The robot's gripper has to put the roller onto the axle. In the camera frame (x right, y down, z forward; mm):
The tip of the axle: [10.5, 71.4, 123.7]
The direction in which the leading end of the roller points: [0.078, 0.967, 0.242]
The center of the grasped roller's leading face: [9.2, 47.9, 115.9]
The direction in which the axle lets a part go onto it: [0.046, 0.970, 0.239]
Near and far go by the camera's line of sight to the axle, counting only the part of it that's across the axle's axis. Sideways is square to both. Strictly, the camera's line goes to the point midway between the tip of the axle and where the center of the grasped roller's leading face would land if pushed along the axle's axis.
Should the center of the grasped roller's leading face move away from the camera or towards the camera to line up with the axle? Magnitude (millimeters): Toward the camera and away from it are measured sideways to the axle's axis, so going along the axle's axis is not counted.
Away, 2.0 mm
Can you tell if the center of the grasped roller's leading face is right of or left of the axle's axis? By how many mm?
0.0 mm
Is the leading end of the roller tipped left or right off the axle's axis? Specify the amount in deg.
Right, 2°
